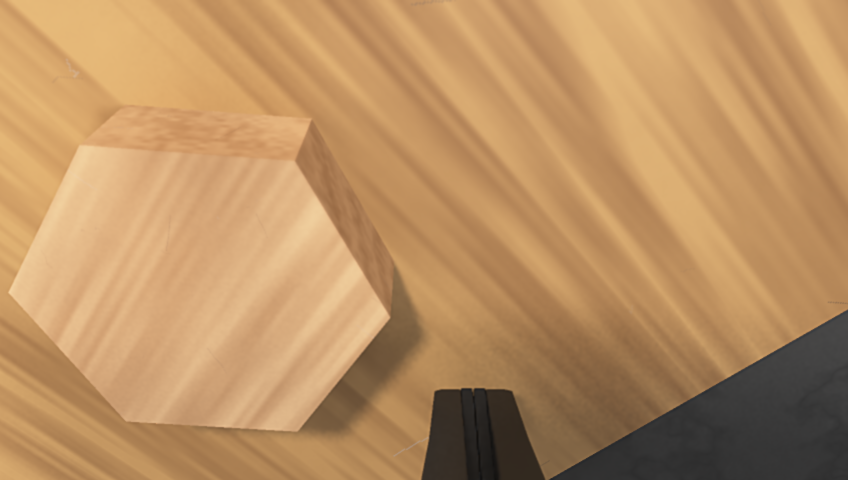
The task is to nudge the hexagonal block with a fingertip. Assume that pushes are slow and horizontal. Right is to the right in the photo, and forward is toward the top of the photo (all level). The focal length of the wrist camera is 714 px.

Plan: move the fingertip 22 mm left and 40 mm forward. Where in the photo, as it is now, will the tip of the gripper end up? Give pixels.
(355, 230)

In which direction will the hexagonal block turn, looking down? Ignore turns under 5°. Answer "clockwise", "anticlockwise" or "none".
anticlockwise

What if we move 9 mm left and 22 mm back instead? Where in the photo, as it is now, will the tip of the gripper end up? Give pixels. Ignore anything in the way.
(430, 473)

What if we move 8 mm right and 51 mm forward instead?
(526, 175)
